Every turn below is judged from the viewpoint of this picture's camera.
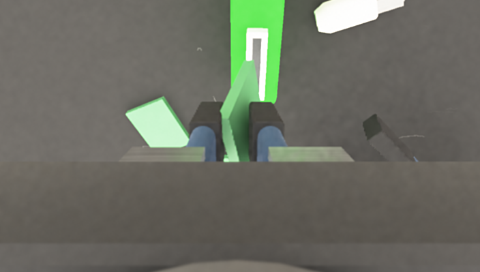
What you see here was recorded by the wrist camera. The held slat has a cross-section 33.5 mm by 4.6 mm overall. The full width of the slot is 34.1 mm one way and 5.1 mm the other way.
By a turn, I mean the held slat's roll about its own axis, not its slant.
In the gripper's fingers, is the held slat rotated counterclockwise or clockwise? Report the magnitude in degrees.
Counterclockwise, 11°

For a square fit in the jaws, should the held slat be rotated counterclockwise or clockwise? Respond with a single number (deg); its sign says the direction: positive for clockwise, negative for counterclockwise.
11
